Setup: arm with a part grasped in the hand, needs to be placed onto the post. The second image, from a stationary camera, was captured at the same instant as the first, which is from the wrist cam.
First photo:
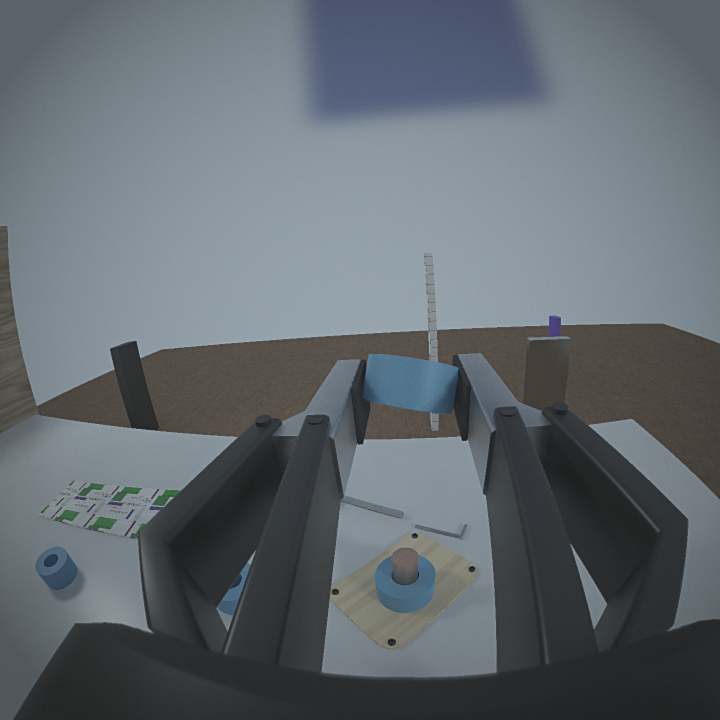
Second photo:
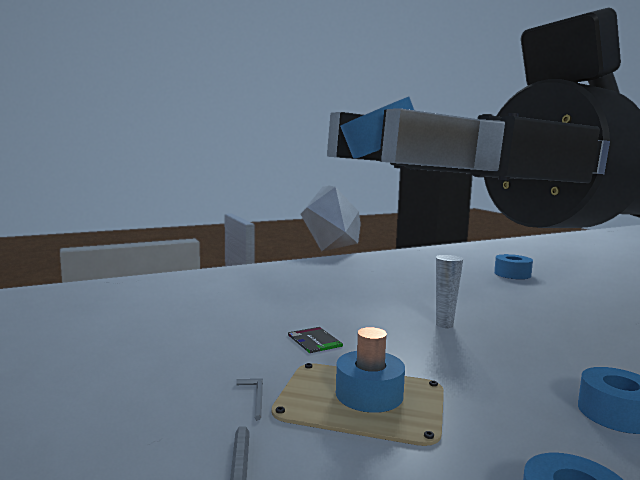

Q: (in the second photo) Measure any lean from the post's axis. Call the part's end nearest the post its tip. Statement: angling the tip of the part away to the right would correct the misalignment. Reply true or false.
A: false

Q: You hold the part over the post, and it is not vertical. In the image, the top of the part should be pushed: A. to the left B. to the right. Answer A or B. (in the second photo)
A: B

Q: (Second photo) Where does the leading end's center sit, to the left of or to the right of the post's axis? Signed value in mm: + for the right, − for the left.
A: 3

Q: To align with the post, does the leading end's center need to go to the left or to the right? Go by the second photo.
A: Left

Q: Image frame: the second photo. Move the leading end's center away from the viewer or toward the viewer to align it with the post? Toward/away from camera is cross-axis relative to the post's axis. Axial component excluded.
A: Toward

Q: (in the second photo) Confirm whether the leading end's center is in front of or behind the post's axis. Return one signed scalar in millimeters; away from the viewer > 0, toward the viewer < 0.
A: 6

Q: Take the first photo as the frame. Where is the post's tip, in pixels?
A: (405, 556)

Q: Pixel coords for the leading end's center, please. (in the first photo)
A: (406, 406)

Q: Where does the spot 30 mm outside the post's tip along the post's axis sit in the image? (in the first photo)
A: (404, 518)

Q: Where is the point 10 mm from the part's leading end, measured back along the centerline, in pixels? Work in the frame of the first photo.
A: (411, 379)

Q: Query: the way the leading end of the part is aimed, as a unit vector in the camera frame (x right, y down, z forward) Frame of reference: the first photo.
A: [-0.17, 0.98, -0.06]

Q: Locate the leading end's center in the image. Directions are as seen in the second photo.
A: (387, 144)

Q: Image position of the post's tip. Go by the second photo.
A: (372, 332)

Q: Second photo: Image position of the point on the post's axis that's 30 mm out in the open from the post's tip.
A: (374, 274)

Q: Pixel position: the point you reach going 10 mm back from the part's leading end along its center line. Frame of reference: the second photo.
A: (379, 124)

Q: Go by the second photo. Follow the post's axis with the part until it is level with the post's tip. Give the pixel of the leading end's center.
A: (378, 329)

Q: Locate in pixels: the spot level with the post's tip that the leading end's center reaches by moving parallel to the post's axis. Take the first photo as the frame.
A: (409, 564)

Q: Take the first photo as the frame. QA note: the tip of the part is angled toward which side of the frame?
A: Left

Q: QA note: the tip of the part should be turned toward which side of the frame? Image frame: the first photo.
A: Right
